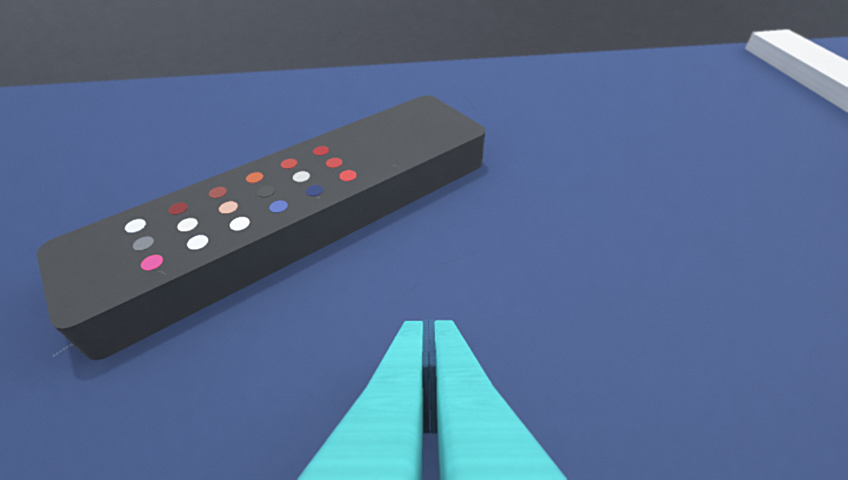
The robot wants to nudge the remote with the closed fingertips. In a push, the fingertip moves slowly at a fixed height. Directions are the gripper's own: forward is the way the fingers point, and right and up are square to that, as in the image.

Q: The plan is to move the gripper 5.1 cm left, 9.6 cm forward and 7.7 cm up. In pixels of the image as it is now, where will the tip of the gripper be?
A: (328, 138)

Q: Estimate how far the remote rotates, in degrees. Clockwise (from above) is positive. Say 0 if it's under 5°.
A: -37

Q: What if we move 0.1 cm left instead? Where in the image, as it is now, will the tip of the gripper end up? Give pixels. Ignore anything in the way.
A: (424, 345)
